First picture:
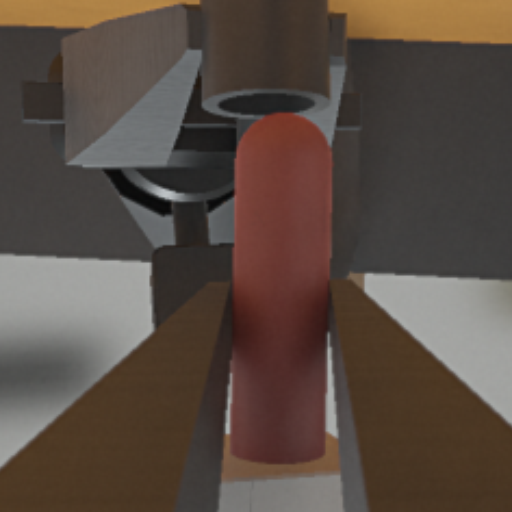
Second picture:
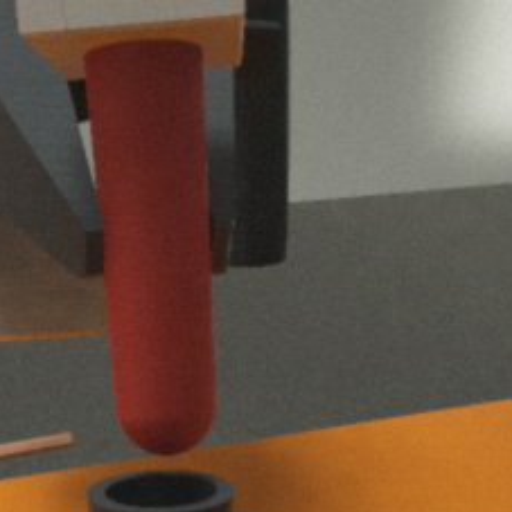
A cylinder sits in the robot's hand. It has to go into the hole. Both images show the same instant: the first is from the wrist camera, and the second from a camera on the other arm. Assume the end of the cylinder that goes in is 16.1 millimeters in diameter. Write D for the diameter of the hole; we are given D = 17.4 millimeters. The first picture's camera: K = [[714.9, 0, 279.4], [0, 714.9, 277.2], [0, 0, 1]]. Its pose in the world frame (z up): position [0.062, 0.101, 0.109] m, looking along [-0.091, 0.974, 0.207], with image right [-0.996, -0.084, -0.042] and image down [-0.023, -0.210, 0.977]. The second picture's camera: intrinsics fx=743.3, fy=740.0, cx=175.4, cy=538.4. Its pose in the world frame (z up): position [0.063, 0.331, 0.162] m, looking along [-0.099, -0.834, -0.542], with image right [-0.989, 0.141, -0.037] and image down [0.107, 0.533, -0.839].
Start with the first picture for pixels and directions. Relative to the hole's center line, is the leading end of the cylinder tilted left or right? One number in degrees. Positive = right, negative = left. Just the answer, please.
2
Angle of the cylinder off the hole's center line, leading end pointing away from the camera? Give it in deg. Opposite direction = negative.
-1
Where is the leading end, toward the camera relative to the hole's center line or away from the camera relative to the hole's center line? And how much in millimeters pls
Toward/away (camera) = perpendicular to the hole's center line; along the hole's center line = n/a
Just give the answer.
Toward, 8.5 mm
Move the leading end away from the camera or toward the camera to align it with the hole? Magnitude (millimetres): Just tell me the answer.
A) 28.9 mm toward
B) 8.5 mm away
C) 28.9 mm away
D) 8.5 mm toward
B
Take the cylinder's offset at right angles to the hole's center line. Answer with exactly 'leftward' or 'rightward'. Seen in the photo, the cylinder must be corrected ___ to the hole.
leftward
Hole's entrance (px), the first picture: (266,105)
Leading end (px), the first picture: (285,114)
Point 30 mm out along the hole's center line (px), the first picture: (270,273)
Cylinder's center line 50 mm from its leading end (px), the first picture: (278,414)
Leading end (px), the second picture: (169,453)
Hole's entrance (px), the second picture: (161,489)
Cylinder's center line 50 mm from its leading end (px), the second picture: (146,106)
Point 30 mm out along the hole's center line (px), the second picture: (155,286)
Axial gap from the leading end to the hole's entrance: 3.5 mm
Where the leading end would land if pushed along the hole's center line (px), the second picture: (169,473)
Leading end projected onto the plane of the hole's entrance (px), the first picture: (284,93)
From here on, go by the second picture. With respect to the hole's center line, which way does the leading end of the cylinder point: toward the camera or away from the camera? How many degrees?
Away, 1 deg
